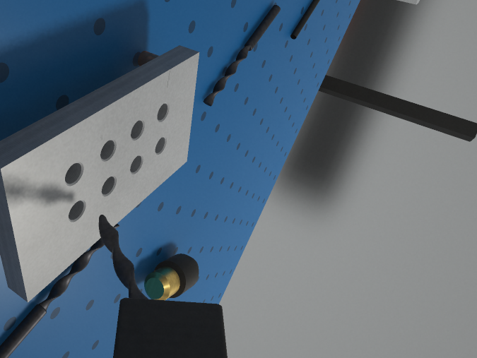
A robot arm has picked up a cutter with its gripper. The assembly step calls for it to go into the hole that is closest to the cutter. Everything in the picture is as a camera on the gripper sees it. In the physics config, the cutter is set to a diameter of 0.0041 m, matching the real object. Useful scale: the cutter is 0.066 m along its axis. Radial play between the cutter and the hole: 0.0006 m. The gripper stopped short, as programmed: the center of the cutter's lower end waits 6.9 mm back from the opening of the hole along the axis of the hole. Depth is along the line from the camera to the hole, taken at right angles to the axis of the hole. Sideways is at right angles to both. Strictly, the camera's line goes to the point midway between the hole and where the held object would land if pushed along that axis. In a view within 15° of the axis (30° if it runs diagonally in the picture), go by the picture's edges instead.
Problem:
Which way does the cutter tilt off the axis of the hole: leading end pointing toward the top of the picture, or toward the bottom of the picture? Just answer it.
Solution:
Up
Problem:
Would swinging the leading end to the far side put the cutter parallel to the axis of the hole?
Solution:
No
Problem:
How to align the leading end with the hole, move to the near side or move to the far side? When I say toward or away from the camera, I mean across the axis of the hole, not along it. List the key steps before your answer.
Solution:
Leading end at (103, 220), hole at (77, 211)
Gap along the axis ≈ 6.9 mm
Pushed straight in, it lands at (81, 207)
Its miss has a component of 2.0 px to the far side
Scale that way ≈ 2.15 px/mm
Offset = 2.0 / 2.15 = 0.9 mm
Answer: Near side
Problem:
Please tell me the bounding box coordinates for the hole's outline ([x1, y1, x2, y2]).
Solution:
[69, 201, 84, 220]
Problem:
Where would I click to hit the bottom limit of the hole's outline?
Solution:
(71, 220)
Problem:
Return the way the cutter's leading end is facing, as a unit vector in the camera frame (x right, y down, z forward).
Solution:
[-0.41, -0.54, 0.73]
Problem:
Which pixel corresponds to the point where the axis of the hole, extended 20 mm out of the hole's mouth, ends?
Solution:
(142, 250)
